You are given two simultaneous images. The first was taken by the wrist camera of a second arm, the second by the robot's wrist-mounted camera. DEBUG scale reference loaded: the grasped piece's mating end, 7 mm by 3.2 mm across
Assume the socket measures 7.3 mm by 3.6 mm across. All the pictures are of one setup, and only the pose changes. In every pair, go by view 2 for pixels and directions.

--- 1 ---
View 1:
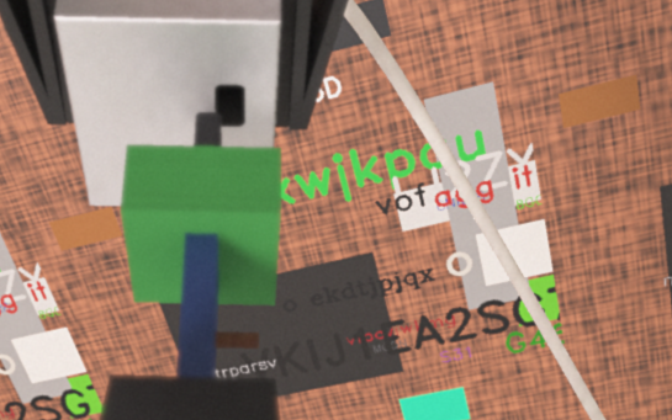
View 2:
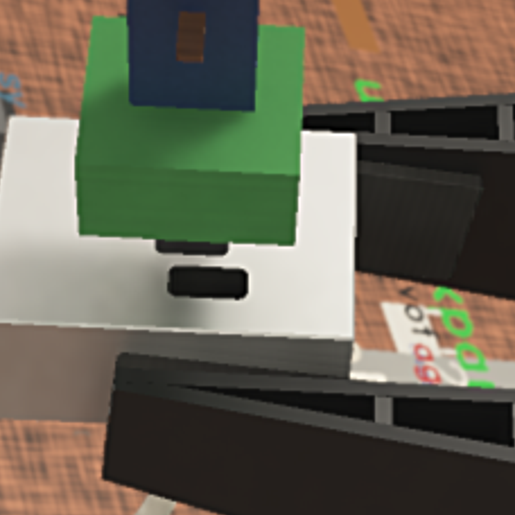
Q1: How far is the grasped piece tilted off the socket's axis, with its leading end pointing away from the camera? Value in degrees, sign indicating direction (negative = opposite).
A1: 0.0
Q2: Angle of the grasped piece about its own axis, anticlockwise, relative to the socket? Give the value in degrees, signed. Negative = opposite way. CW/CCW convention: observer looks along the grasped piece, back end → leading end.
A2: 0.0
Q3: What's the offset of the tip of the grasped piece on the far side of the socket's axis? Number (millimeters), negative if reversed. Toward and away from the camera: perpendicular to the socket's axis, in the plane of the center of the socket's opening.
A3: 2.7
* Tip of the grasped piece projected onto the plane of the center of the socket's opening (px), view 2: (192, 260)
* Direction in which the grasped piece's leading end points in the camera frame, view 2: [-0.05, 0.60, 0.80]
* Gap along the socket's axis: 2.6 mm

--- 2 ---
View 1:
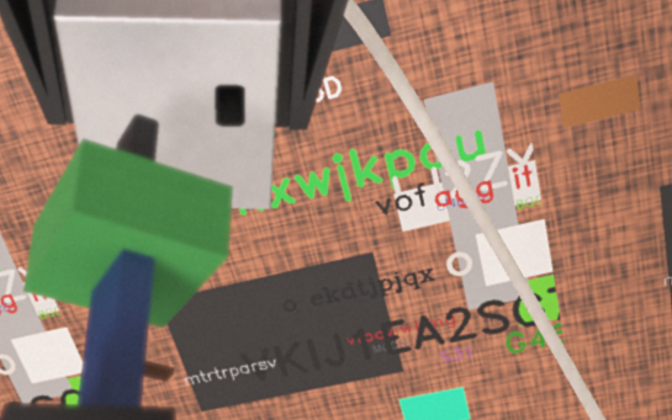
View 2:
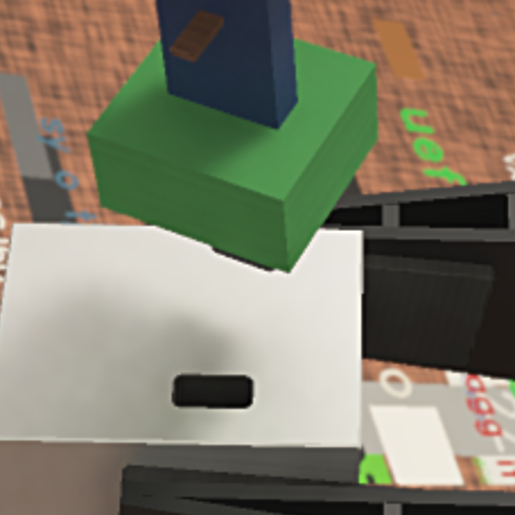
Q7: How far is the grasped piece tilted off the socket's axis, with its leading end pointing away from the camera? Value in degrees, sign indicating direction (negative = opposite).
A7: -1.5
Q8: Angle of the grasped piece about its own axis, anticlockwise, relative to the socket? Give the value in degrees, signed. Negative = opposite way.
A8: -25.6
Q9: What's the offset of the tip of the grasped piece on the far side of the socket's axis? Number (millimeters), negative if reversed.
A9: 10.7
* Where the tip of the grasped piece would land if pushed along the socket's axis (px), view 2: (250, 300)
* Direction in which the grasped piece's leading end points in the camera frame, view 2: [0.05, 0.62, 0.79]
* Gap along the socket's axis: 7.5 mm

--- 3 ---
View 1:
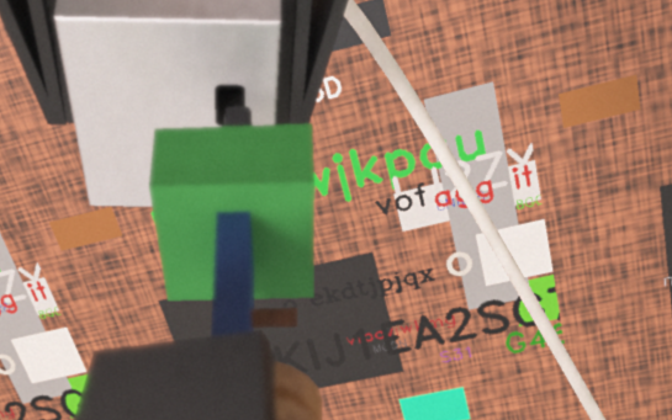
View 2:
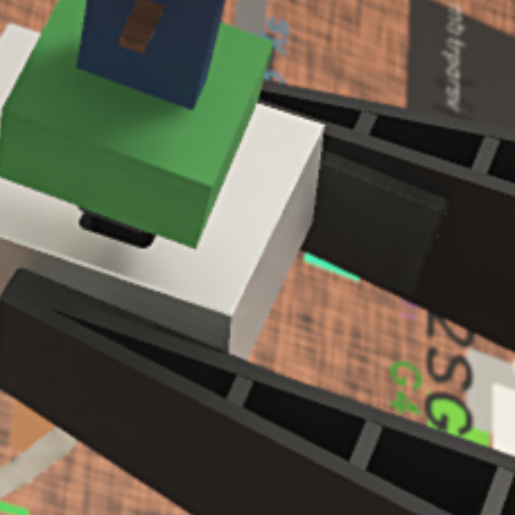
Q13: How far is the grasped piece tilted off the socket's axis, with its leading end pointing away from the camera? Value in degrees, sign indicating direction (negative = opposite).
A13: 3.2
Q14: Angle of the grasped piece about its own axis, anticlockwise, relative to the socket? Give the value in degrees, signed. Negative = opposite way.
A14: 3.5
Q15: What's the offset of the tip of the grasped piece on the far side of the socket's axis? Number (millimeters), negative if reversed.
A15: -1.2
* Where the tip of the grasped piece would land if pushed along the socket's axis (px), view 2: (115, 233)
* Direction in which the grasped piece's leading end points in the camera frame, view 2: [-0.20, 0.53, 0.83]
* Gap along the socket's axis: 3.6 mm

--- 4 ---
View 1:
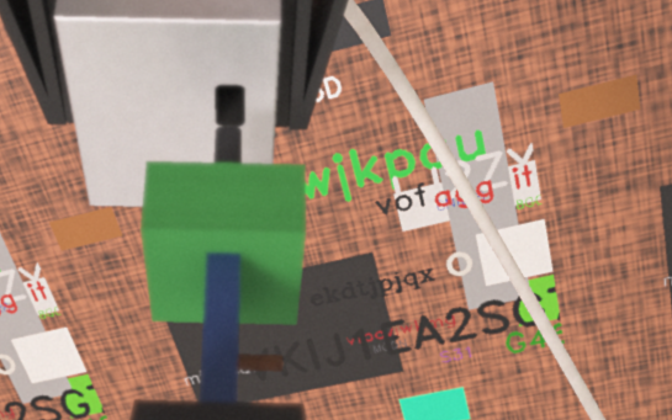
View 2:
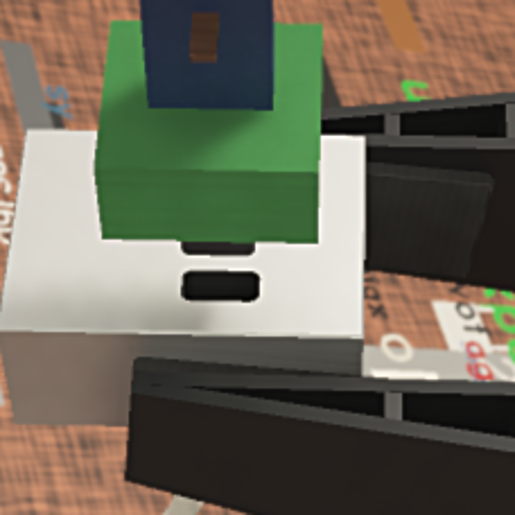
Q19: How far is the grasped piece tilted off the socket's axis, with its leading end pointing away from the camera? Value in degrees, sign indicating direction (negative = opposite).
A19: 0.0
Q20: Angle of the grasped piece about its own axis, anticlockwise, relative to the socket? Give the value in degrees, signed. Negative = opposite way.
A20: 0.0
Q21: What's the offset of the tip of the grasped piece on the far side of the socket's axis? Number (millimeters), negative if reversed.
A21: 0.0
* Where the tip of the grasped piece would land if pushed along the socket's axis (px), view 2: (220, 285)
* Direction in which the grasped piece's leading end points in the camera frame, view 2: [0.00, 0.60, 0.80]
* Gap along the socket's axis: 6.4 mm

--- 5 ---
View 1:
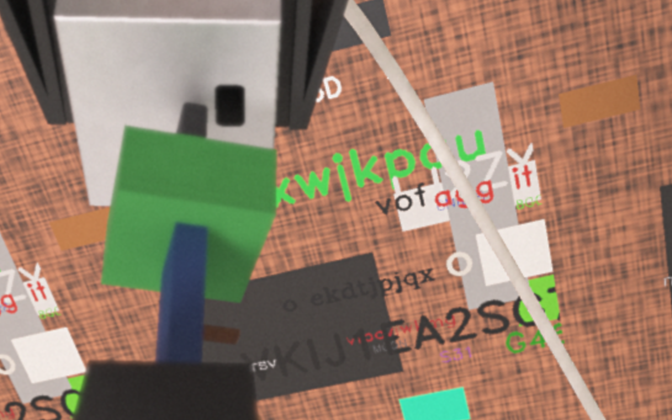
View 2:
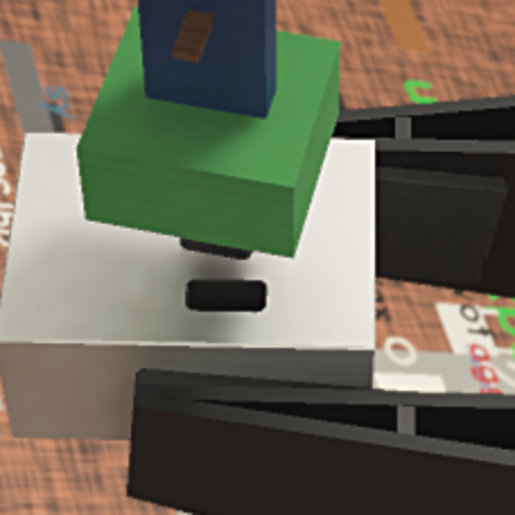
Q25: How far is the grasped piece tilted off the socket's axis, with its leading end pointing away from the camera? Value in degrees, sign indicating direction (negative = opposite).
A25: 0.1
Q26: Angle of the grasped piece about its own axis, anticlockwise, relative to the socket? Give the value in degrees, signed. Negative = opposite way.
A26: -11.9
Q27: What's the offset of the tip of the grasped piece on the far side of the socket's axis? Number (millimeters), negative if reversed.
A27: 4.9
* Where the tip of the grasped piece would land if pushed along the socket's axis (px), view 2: (218, 255)
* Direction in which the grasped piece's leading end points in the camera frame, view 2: [-0.01, 0.60, 0.80]
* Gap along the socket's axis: 1.8 mm

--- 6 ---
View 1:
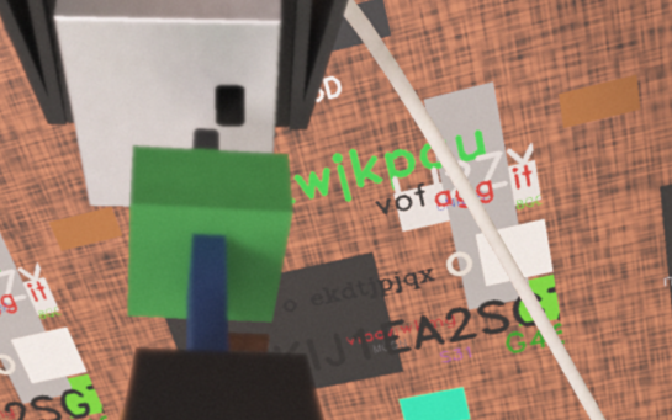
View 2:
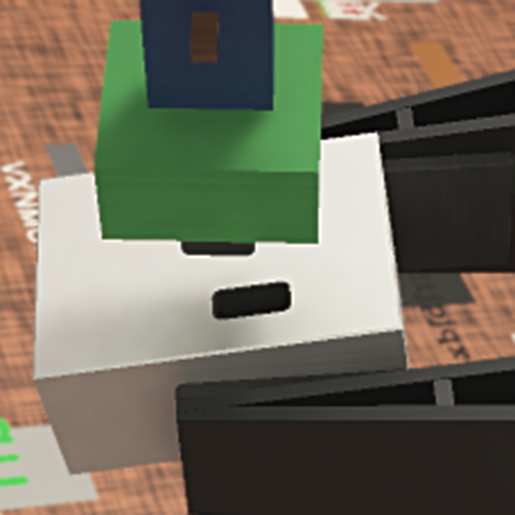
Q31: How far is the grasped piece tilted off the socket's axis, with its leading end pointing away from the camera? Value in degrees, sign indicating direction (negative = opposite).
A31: 3.8
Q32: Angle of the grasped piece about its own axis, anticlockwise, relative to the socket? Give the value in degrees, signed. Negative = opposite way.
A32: -5.2
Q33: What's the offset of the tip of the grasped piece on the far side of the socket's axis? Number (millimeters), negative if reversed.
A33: 3.3
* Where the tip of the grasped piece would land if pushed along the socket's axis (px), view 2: (227, 279)
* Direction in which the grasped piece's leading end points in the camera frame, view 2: [0.00, 0.60, 0.80]
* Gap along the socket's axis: 5.2 mm
